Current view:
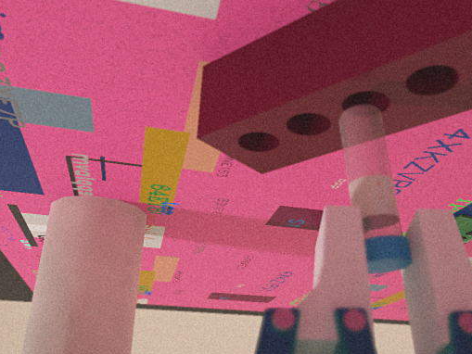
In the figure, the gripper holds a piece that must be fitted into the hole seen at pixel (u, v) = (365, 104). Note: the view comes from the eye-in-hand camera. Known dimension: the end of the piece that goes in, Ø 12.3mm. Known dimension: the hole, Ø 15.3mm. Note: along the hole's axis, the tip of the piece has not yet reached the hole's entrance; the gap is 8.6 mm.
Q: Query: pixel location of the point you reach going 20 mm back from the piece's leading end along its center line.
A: (369, 175)
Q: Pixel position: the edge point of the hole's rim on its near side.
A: (365, 91)
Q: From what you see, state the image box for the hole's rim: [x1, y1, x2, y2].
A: [341, 90, 390, 117]
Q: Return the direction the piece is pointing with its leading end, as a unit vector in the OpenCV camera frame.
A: [-0.08, -0.91, 0.40]
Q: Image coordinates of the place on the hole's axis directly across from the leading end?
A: (367, 128)
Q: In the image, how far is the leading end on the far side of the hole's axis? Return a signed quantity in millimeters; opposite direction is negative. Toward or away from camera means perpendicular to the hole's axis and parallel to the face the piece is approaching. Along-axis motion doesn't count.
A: -8.3
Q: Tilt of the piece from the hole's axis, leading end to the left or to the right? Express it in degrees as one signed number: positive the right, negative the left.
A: -5
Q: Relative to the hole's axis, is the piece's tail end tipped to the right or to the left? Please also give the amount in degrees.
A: 5° right
